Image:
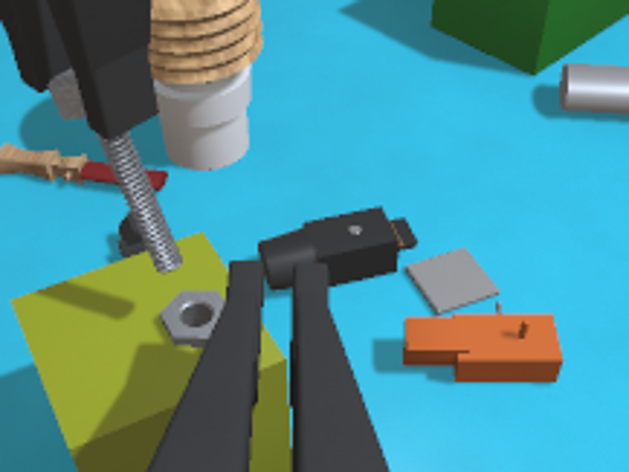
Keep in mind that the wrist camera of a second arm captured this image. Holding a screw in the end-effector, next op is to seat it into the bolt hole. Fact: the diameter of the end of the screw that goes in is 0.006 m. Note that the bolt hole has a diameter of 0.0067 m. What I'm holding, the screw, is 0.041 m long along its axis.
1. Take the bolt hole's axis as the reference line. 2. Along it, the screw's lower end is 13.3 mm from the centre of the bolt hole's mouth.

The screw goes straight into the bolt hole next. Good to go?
Not yet. Swing the screw's tail end 11° right and 19° closer to the camera, pivoting on its leading end. Shift the screw 3.5 mm right and 2.0 mm closer to the camera. Then guide it straight in.
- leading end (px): [170, 265]
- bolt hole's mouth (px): [196, 313]
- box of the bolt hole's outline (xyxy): [180, 302, 211, 325]
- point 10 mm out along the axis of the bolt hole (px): [190, 281]
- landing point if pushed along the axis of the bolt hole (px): [178, 309]
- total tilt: 22°
